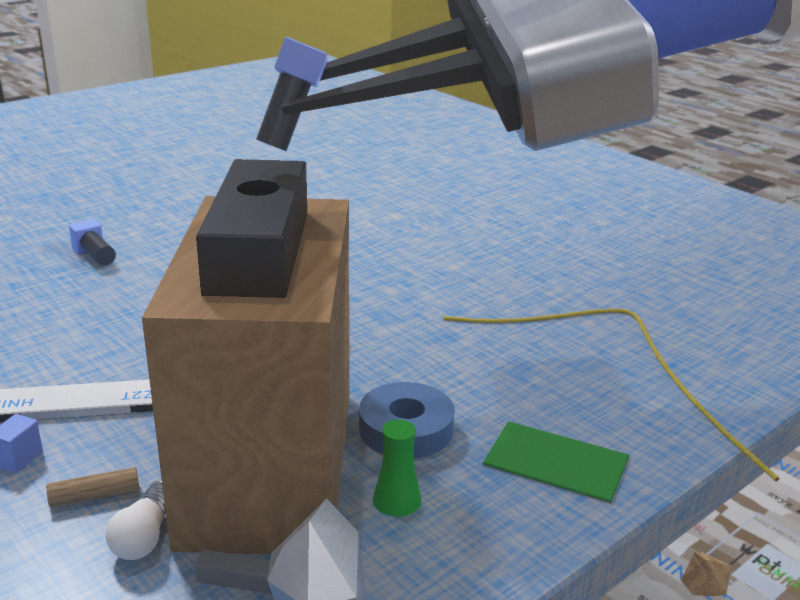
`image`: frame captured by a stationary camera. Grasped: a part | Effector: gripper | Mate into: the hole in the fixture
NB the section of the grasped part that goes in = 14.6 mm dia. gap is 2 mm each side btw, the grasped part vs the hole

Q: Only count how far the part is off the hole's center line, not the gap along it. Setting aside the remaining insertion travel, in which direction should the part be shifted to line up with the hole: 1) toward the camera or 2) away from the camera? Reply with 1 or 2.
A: 1
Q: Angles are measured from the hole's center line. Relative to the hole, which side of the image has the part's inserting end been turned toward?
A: Left
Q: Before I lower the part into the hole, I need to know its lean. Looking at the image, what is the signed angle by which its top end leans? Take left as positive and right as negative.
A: -23°
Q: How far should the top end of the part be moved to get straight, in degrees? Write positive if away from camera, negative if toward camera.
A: -18°
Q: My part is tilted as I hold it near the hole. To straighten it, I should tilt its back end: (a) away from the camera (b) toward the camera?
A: b
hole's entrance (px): (258, 187)
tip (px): (271, 145)
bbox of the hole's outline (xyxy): [236, 180, 279, 195]
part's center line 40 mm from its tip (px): (302, 60)
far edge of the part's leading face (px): (269, 144)
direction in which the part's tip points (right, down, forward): [-0.37, 0.92, 0.12]
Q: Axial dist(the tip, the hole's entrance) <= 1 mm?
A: no
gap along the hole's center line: 12.6 mm
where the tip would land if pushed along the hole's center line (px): (272, 171)
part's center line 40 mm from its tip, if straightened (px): (267, 56)
